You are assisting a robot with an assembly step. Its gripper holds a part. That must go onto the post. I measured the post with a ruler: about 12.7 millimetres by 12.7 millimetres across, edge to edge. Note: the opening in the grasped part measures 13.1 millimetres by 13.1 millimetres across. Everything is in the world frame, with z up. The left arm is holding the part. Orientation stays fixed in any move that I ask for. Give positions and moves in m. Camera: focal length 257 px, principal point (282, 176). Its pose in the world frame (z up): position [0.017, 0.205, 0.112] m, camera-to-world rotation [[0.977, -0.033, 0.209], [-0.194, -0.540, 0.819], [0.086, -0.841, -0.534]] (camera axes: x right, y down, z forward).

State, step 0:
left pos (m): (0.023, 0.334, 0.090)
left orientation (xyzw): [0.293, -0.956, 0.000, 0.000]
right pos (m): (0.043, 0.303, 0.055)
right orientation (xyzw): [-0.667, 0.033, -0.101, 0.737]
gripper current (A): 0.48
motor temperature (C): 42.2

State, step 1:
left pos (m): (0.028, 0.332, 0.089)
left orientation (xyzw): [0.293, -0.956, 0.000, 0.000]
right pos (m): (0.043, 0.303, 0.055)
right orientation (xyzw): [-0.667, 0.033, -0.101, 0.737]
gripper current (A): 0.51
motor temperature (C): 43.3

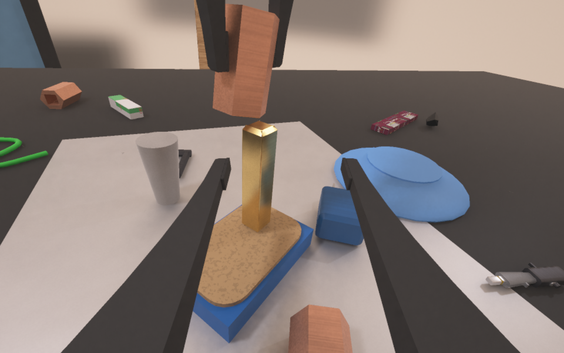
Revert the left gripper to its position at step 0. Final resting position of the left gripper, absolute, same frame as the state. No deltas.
(0.023, 0.334, 0.090)

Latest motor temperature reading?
43.3 C
